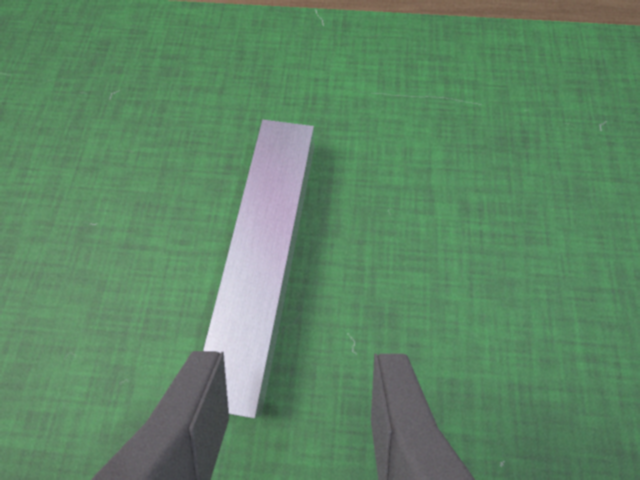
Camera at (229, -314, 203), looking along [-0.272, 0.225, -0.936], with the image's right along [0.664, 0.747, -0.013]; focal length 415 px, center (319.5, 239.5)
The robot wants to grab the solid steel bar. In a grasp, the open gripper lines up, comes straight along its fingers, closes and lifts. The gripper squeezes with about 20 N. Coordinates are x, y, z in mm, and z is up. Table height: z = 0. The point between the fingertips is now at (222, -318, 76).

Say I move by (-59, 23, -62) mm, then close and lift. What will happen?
It's held firmly, and lifts cleanly.

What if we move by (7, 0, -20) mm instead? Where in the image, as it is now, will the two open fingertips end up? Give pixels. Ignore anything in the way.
(253, 403) and (380, 405)

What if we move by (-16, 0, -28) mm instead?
(218, 353) and (334, 355)
